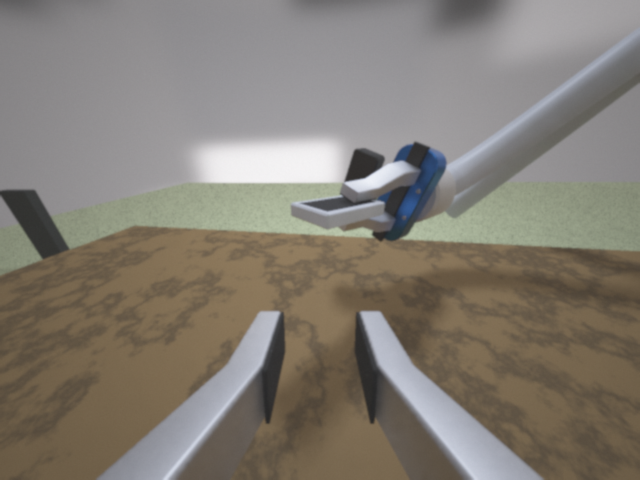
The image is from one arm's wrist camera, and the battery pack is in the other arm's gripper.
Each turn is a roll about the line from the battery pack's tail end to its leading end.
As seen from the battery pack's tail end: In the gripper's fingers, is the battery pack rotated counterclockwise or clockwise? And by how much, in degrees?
clockwise, 19°

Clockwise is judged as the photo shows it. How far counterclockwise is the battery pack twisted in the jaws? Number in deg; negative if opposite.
19

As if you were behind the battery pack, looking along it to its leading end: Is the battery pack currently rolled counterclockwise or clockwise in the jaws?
clockwise

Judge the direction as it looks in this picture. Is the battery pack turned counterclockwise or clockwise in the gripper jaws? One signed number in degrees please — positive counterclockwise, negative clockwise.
19
